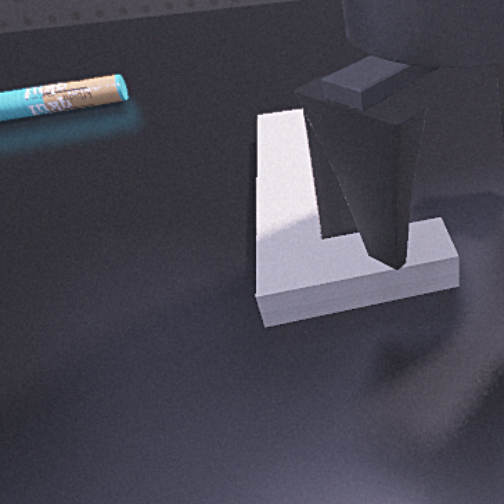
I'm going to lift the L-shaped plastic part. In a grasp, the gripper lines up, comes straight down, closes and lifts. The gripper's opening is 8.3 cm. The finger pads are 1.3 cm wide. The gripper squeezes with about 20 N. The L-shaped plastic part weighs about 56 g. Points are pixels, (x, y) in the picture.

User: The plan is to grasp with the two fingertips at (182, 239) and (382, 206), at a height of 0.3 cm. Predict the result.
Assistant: It's held firmly, and lifts cleanly.
